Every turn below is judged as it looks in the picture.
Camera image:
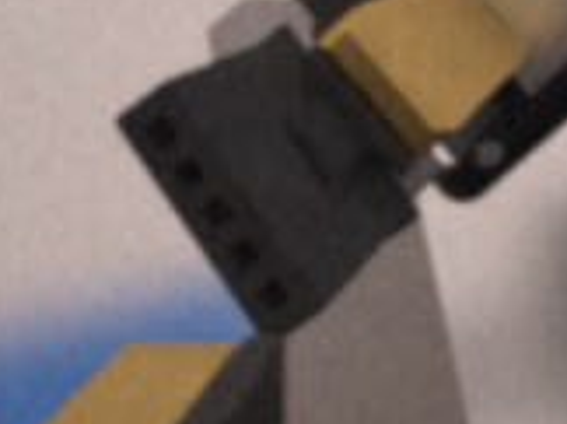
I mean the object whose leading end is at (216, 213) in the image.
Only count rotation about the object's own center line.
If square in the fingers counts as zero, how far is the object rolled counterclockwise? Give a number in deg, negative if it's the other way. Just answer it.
-5.8

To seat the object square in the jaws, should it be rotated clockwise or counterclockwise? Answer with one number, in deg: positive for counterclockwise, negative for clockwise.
+5.8
